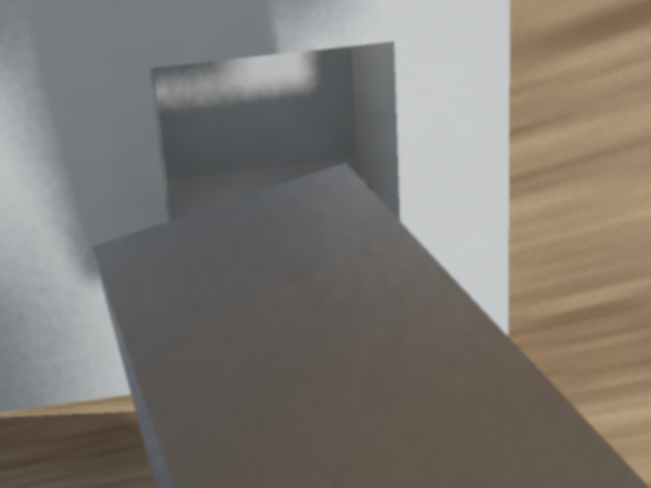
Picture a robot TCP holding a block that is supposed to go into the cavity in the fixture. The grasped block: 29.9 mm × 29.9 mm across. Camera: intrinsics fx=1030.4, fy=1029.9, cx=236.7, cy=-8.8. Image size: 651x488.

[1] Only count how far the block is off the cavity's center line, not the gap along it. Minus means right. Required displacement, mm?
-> -8.7 mm
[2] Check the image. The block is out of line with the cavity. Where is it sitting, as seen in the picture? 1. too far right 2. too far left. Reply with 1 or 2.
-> 2
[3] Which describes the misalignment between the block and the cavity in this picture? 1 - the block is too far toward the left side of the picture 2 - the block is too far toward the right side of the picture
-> 1
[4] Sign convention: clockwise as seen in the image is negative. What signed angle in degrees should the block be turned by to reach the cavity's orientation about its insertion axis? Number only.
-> -6
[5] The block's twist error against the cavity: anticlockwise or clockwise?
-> The twist error is anticlockwise.
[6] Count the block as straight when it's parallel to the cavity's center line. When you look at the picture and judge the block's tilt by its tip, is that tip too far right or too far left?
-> The tip is too far left.
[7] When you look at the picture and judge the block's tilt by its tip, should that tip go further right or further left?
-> The tip should go further right.
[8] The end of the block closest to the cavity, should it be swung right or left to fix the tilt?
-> It should be swung right.
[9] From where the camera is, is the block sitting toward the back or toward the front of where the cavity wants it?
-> back
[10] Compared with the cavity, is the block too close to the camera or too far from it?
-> Too far
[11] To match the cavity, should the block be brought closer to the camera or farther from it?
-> Closer
